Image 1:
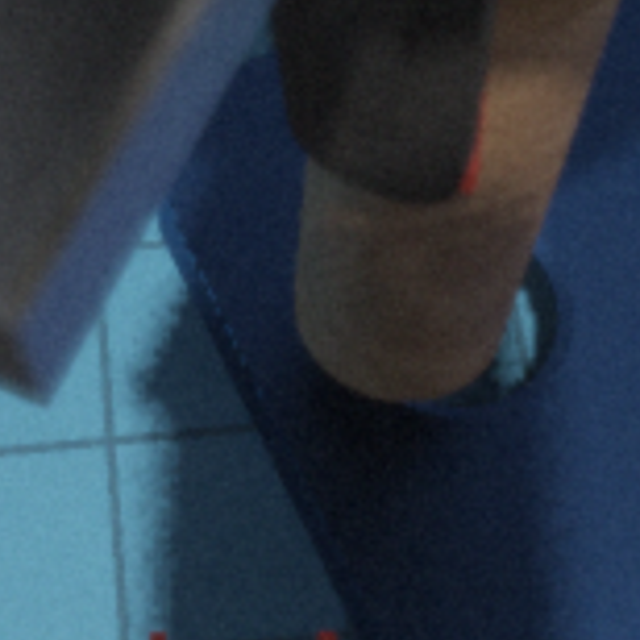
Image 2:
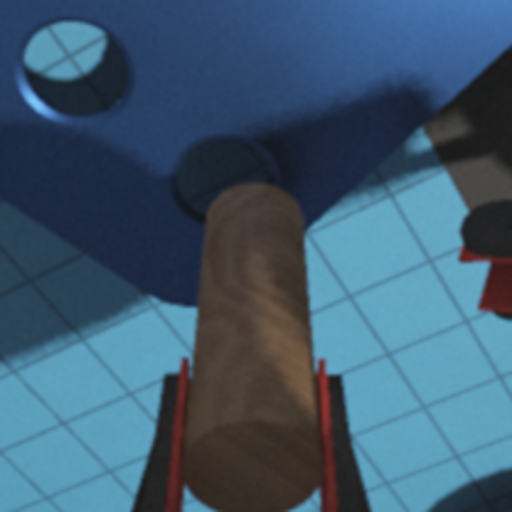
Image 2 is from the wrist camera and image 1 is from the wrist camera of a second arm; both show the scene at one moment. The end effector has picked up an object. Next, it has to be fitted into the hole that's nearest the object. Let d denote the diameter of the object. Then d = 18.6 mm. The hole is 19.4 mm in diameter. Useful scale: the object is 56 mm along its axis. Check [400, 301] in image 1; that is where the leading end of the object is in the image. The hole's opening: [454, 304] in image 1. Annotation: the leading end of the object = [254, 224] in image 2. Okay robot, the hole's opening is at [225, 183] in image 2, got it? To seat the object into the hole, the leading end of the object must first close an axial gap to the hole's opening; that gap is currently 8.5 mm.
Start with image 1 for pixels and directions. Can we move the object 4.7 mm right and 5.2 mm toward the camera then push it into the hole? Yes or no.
No. That move goes the wrong way. Shift the object 4.7 mm right and 5.2 mm away from the camera. Then slide it straight in.
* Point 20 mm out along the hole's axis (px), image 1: [483, 201]
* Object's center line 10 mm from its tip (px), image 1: [412, 249]
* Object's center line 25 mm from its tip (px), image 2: [253, 313]
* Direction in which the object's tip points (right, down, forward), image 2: [0.00, -0.46, 0.89]
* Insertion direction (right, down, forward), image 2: [0.00, -0.46, 0.89]
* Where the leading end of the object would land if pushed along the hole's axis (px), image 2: [255, 199]
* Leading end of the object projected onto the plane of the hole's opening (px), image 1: [392, 341]
